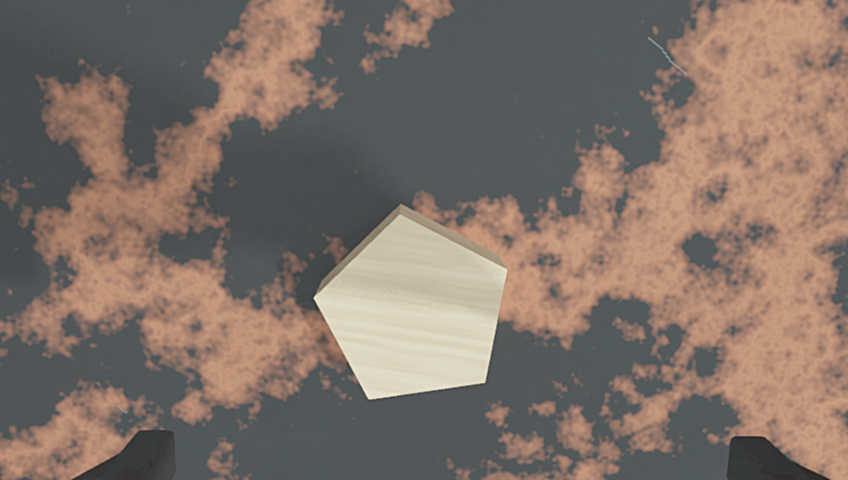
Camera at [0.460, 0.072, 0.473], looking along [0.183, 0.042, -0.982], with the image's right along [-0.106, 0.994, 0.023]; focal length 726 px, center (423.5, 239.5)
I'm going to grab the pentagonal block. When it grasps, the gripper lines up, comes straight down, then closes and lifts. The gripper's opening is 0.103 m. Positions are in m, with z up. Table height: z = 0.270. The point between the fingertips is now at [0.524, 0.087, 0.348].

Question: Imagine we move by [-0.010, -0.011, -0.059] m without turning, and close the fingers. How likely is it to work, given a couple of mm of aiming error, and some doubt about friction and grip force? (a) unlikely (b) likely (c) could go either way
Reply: c

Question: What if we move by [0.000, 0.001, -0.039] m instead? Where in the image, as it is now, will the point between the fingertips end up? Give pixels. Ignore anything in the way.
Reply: [446, 376]
